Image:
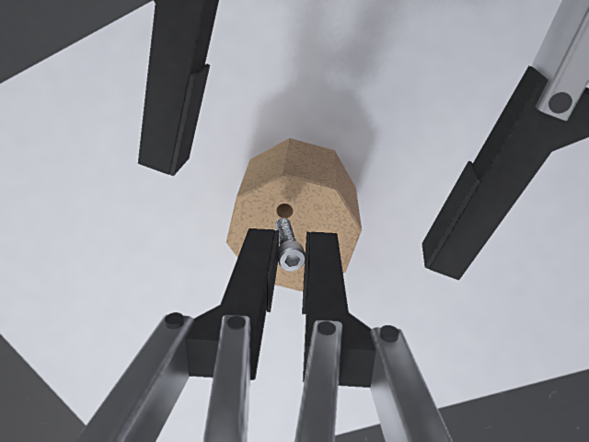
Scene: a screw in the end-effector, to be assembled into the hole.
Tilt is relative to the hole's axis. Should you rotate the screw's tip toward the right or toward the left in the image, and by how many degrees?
Toward the right, 12°
